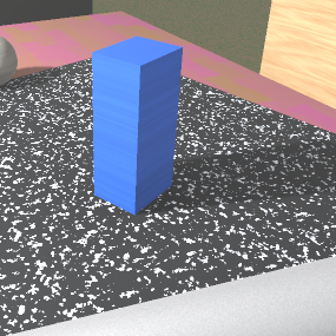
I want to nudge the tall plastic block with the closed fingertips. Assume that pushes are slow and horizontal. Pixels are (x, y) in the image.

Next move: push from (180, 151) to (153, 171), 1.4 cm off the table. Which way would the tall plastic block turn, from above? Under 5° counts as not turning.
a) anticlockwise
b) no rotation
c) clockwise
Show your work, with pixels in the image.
In the image, it goes mostly left.
The center of mass is at (135, 125). Projected to the push's height, it's at (134, 170).
The push's line passes below the center of mass.
Pushing left, below the center of mass, turns it clockwise.
Answer: c
